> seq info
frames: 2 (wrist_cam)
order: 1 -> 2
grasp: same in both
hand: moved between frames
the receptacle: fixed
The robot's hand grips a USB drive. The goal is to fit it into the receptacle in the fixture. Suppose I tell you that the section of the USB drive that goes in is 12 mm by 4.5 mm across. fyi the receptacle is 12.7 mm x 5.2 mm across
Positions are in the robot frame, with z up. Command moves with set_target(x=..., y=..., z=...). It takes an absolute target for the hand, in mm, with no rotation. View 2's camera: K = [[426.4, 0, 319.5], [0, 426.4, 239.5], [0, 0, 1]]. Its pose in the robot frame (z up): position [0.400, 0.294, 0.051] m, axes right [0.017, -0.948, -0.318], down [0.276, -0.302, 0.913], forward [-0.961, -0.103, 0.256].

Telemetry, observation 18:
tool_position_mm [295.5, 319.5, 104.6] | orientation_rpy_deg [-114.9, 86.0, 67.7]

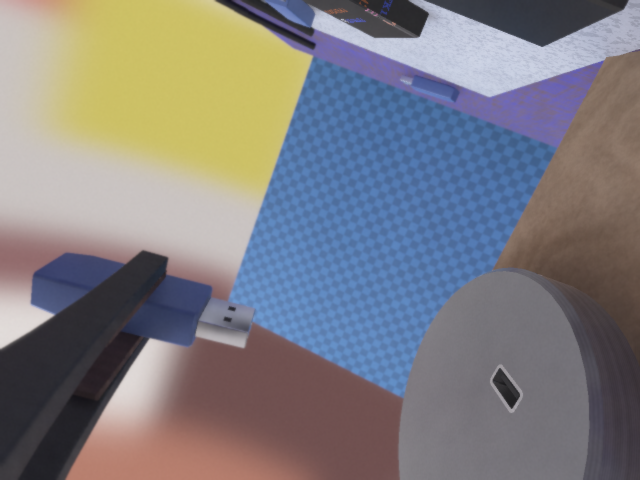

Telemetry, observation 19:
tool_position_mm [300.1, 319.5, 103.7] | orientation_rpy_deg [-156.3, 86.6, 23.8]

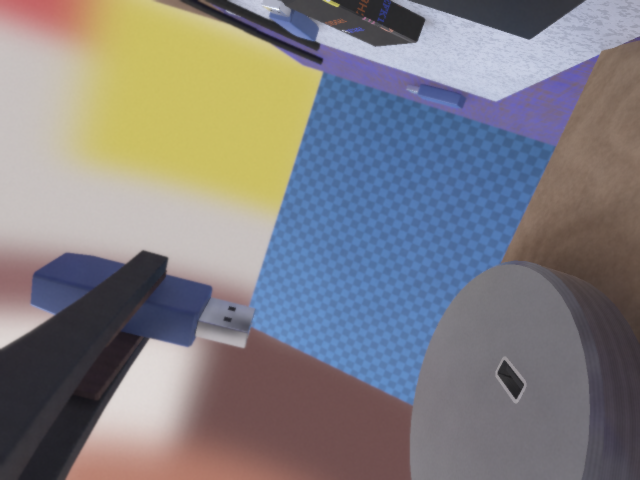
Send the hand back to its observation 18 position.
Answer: set_target(x=295.5, y=319.5, z=104.6)
